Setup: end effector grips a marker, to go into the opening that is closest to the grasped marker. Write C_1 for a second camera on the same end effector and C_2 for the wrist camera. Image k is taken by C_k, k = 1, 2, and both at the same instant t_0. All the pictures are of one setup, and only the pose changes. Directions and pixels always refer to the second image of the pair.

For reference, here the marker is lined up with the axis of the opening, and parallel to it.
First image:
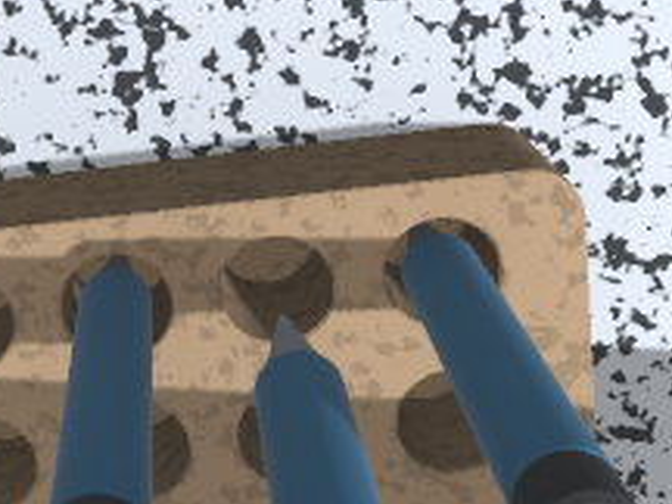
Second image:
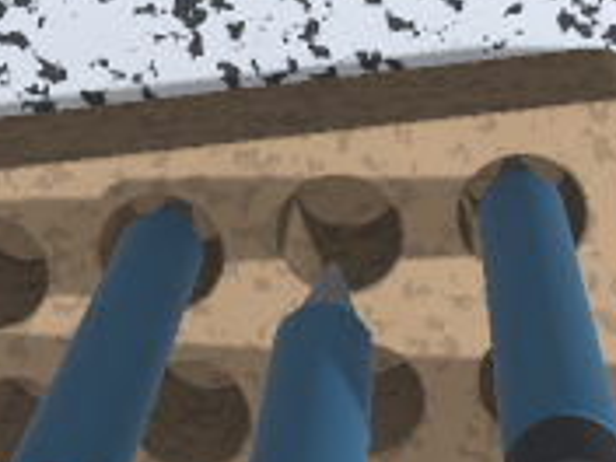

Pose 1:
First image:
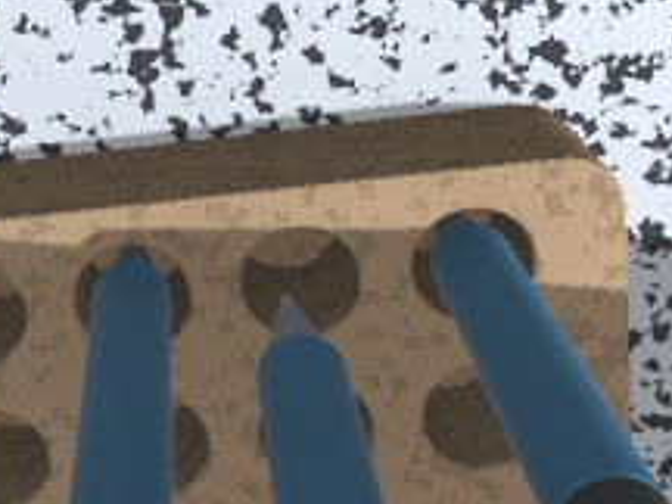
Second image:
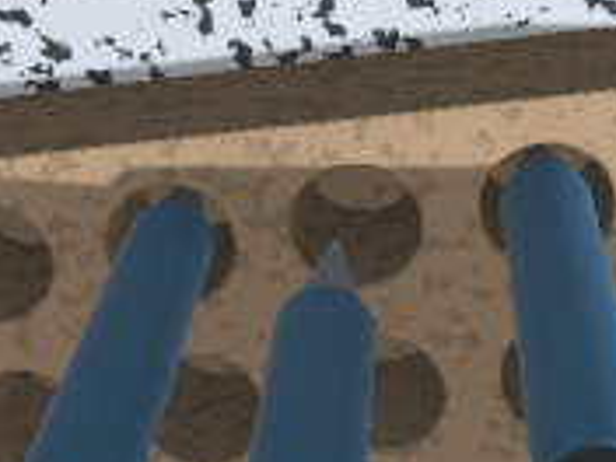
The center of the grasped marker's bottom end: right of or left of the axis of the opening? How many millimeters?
Left, 2 mm
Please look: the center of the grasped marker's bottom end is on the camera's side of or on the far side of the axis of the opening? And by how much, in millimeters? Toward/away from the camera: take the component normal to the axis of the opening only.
Far side, 1 mm
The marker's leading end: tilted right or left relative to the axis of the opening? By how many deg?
Left, 0.1 degrees
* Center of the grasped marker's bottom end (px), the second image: (336, 243)
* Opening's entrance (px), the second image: (355, 227)
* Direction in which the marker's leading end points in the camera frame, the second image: [0.08, -0.31, 0.95]
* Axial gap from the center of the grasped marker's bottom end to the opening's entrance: 3 mm

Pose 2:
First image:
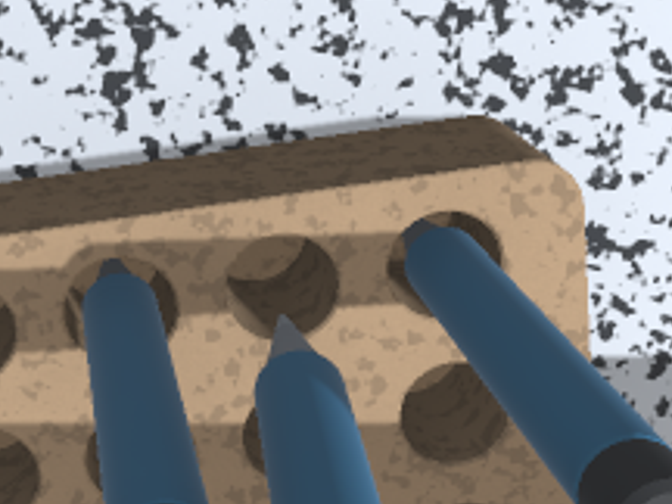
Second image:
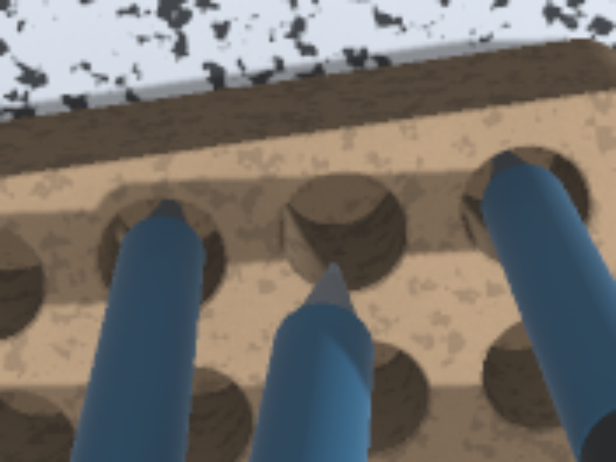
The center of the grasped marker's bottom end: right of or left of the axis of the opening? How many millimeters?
Left, 2 mm
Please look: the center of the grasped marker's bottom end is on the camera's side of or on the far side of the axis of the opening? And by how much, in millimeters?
Far side, 1 mm
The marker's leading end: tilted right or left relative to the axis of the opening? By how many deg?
Right, 5.4 degrees
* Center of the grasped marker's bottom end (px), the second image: (334, 266)
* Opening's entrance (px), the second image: (343, 234)
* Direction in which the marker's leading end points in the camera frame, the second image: [0.07, -0.27, 0.96]
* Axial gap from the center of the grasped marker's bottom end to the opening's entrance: 9 mm

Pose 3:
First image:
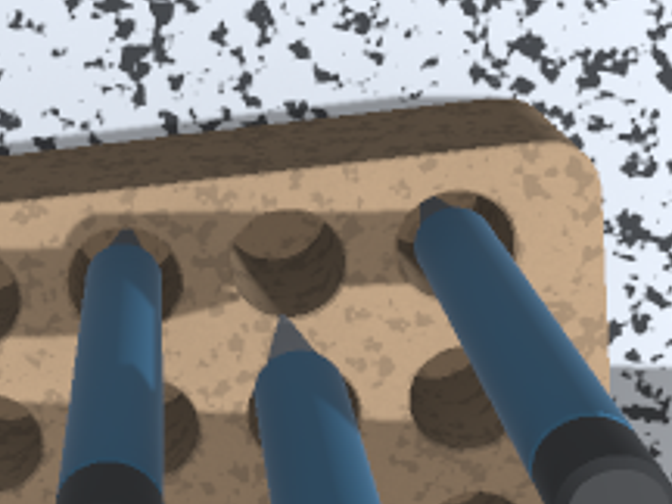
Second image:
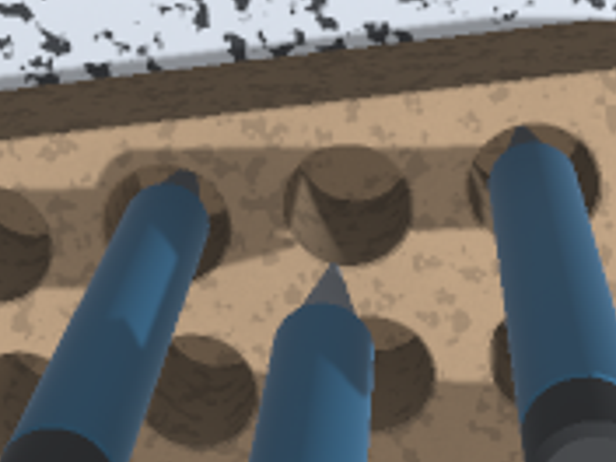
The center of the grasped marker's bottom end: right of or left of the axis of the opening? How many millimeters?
Left, 1 mm
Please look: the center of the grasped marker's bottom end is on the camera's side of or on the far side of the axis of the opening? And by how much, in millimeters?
Far side, 5 mm
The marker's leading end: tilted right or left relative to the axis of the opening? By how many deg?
0.0 degrees
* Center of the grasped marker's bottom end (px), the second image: (334, 266)
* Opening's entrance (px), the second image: (346, 207)
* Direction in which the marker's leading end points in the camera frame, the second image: [0.07, -0.27, 0.96]
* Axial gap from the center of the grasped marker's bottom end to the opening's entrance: 9 mm

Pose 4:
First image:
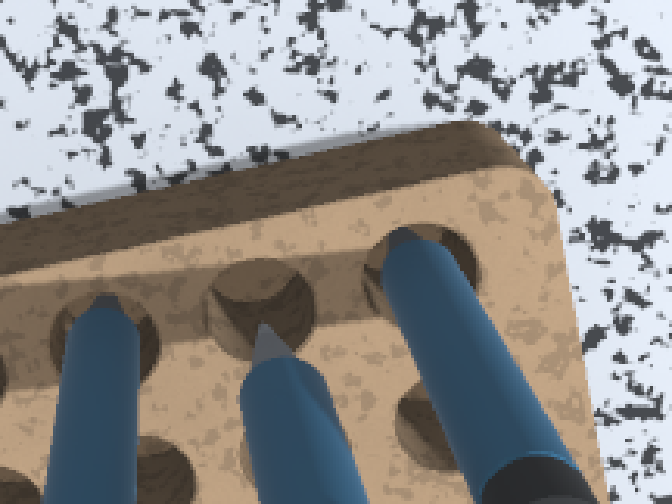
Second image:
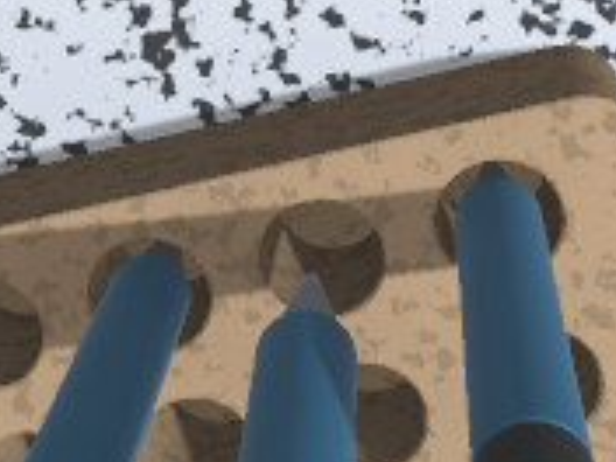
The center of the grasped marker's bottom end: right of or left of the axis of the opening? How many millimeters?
Left, 1 mm
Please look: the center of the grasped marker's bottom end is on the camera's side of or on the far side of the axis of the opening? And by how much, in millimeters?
Camera's side, 2 mm
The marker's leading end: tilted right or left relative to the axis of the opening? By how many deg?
Left, 1.6 degrees
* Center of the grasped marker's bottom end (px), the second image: (312, 276)
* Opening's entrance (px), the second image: (320, 260)
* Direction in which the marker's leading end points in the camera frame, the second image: [0.04, -0.25, 0.97]
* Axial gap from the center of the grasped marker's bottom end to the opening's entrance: 12 mm
